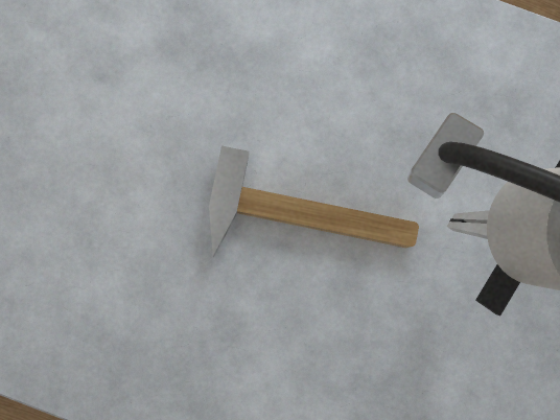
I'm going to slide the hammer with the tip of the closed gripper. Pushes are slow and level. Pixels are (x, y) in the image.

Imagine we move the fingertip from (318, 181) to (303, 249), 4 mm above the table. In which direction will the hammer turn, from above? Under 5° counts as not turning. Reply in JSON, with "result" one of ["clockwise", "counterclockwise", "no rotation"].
{"result": "clockwise"}
